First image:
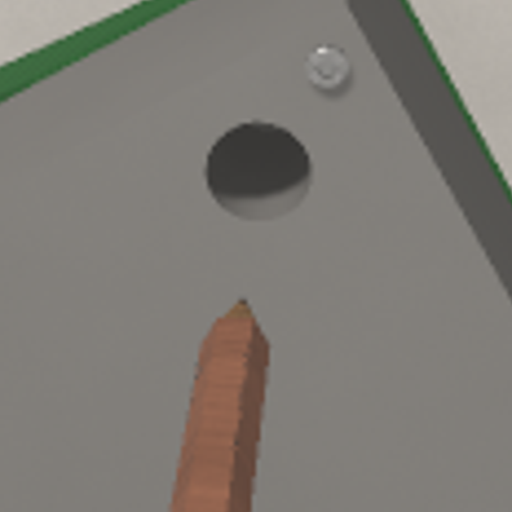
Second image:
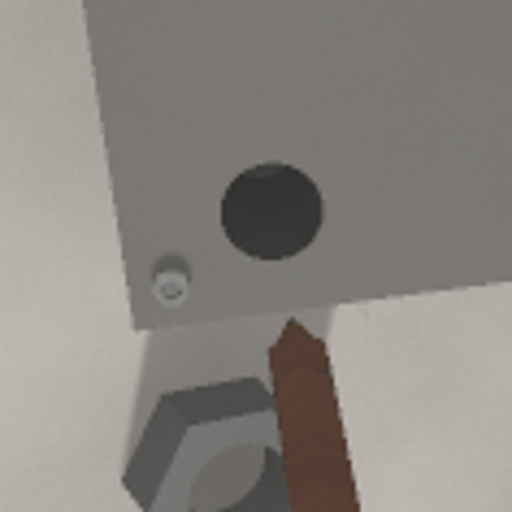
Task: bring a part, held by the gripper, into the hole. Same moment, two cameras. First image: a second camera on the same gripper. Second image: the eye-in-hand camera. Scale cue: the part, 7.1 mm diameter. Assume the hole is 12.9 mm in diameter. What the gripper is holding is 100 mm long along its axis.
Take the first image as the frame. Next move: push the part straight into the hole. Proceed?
Yes. It's lined up and straight, so slide it straight in.
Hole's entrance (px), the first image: (258, 172)
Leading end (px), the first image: (242, 301)
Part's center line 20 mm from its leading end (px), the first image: (230, 382)
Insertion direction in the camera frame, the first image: [0.10, -0.42, 0.90]
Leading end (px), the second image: (291, 320)
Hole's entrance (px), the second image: (272, 212)
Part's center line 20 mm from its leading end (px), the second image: (304, 395)
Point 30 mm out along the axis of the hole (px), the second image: (287, 300)
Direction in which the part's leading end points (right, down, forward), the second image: [-0.11, -0.38, 0.92]
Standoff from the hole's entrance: 38 mm
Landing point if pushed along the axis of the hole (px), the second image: (271, 207)
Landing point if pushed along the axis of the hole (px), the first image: (261, 176)
